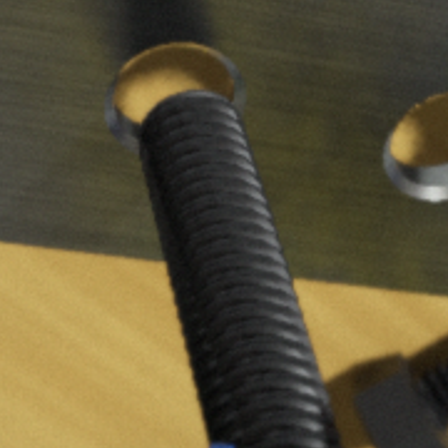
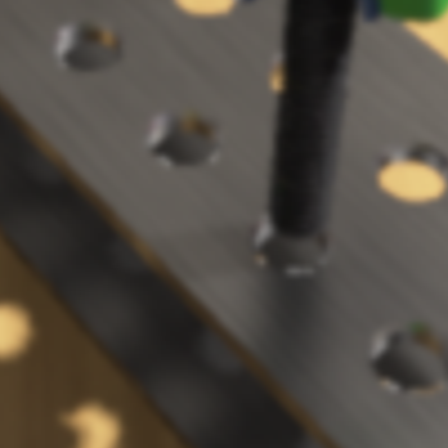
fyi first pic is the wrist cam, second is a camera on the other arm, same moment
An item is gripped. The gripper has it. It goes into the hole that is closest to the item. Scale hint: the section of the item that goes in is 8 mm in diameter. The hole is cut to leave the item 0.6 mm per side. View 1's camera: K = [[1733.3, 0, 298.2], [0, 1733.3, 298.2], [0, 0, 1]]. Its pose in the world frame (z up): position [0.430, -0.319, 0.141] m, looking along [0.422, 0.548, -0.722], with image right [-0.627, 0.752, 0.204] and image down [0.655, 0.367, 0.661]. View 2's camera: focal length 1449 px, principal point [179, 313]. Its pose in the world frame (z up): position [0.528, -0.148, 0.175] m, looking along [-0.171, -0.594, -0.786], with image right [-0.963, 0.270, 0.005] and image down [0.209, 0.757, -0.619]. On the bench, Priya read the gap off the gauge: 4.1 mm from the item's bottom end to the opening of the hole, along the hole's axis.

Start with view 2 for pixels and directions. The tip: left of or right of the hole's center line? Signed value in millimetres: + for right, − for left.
0.5

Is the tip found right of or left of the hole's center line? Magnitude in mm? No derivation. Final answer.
0.5 mm right
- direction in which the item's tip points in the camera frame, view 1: [-0.21, -0.66, 0.72]
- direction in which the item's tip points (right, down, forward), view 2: [-0.01, 0.62, 0.78]
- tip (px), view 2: [298, 218]
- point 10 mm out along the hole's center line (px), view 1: [197, 186]
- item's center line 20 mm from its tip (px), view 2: [311, 100]
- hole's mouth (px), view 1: [175, 103]
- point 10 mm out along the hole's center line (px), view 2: [297, 186]
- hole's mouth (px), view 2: [291, 240]

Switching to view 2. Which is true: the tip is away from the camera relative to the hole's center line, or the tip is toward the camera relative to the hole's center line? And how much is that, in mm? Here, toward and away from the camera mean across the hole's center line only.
0.1 mm away
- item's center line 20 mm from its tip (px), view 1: [239, 314]

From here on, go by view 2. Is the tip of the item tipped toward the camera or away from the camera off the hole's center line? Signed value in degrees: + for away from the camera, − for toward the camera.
0
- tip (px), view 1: [189, 131]
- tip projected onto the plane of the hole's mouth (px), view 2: [296, 240]
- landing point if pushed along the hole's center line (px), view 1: [181, 99]
